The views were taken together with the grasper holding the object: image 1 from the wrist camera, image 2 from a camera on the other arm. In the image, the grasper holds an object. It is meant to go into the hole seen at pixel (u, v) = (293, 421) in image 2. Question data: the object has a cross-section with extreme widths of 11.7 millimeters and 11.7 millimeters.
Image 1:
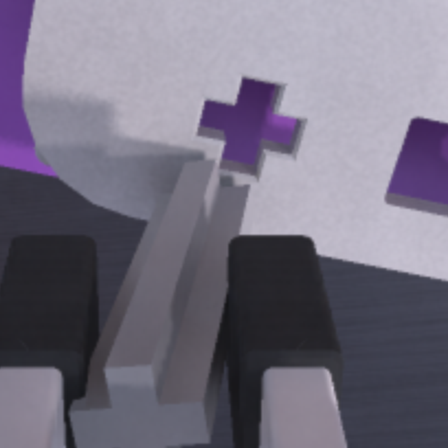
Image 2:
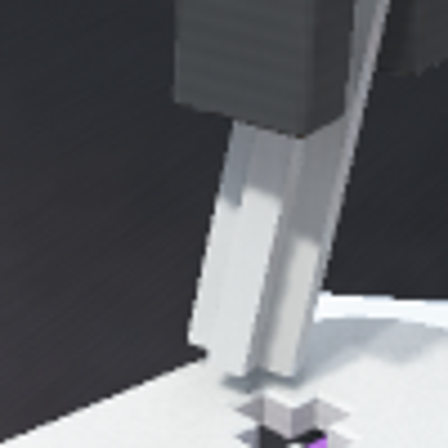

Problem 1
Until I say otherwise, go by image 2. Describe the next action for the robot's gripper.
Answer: Tilt the object's back end 8° left and 5° towards the camera, pivoting on its tip. Turn it 22° clockwise, as seen from its back end. Shift the object 5.5 mm right and 9.1 mm towards the camera. Then push it straight in.
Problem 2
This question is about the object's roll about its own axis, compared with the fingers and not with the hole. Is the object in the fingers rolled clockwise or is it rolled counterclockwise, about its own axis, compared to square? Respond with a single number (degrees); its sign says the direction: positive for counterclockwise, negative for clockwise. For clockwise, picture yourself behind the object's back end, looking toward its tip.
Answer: +9
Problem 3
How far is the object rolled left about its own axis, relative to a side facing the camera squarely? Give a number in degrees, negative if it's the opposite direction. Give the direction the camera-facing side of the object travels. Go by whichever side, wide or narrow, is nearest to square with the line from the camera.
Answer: +17
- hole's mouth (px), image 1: [249, 129]
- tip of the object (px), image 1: [207, 203]
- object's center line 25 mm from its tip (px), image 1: [183, 281]
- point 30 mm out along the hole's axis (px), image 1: [267, 234]
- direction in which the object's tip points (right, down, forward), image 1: [0.14, -0.39, 0.91]
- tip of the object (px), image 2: [244, 353]
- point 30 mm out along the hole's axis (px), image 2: [316, 145]
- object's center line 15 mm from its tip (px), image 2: [274, 221]
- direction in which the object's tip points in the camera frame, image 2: [-0.21, 0.92, 0.33]
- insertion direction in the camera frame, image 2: [-0.07, 0.91, 0.41]
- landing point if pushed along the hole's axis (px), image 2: [243, 374]
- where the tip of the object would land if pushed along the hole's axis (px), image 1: [206, 195]
